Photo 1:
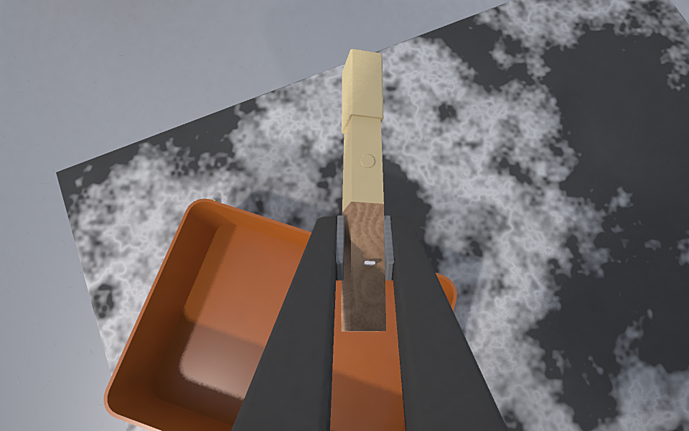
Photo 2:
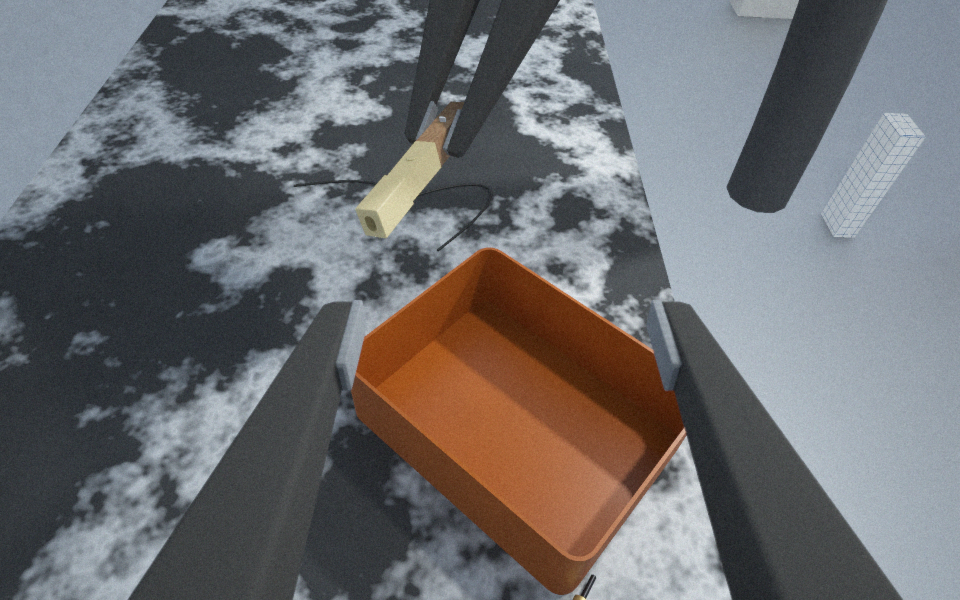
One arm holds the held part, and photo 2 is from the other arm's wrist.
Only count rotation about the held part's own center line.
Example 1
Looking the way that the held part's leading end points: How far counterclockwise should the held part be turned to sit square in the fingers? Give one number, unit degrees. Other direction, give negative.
14

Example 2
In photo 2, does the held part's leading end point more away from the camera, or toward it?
Toward

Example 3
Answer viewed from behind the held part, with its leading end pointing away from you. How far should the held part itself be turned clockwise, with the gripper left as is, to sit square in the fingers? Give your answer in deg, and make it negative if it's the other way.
-14
